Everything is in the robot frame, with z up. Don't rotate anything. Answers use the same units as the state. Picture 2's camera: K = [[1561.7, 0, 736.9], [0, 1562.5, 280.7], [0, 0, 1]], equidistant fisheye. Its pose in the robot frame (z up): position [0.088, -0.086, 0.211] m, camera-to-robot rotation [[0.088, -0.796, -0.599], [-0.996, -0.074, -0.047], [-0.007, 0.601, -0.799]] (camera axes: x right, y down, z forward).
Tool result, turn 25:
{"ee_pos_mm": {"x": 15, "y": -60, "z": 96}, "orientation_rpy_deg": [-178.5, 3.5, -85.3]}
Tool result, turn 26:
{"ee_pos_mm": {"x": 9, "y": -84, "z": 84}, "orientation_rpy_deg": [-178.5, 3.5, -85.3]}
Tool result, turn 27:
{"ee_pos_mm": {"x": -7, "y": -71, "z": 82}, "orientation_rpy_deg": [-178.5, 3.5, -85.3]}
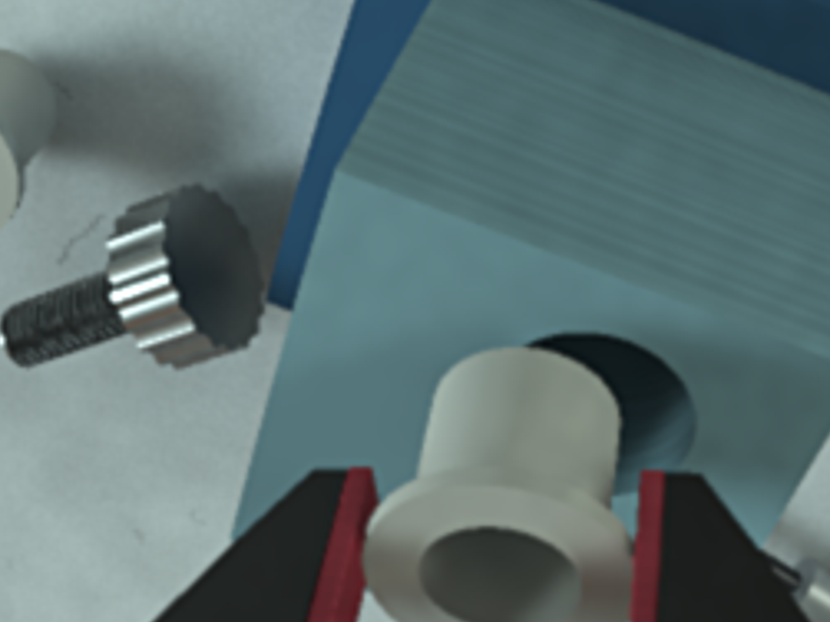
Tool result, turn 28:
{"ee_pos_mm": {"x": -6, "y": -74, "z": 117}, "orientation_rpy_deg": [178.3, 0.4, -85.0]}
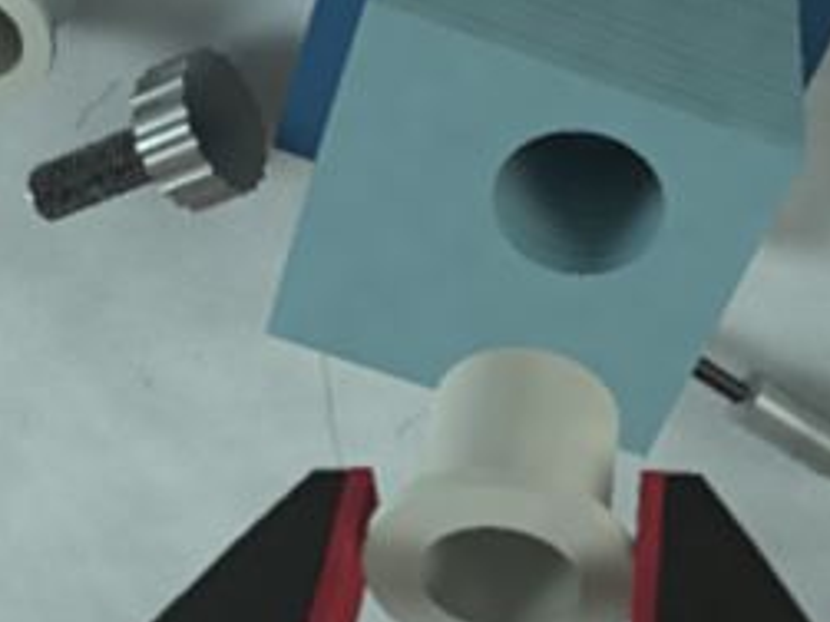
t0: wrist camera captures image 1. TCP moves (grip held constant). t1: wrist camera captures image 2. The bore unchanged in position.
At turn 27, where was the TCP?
{"x": -7, "y": -71, "z": 82}
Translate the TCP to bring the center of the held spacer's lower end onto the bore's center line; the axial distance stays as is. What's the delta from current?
{"x": -4, "y": -1, "z": 0}
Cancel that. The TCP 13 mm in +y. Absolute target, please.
{"x": -6, "y": -61, "z": 117}
